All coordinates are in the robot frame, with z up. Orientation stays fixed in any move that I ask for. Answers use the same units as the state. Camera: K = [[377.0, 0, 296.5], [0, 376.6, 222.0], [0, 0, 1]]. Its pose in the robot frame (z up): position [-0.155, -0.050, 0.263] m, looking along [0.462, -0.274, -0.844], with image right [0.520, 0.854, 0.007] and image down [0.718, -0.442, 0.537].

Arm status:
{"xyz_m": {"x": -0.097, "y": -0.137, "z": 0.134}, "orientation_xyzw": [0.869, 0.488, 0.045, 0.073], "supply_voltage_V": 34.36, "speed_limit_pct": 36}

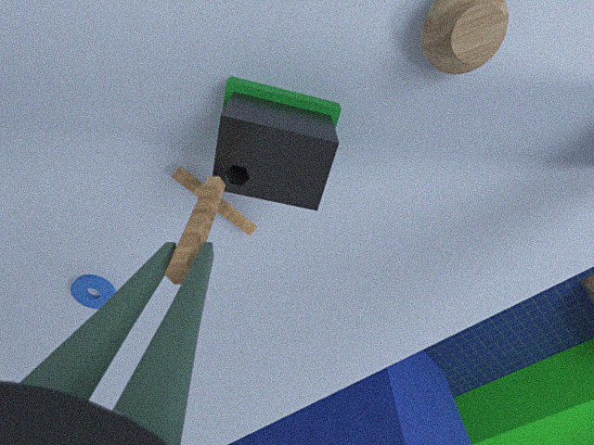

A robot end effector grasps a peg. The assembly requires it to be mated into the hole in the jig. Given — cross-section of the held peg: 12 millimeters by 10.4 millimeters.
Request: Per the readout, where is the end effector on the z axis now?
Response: 0.134
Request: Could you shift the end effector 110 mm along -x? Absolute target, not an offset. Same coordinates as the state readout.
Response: {"x": -0.207, "y": -0.137, "z": 0.134}
